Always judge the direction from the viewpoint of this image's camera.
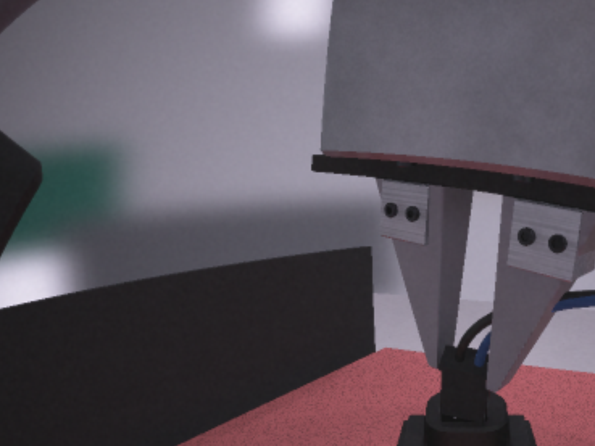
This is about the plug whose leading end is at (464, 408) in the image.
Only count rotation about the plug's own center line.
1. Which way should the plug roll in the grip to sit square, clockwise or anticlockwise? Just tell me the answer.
clockwise
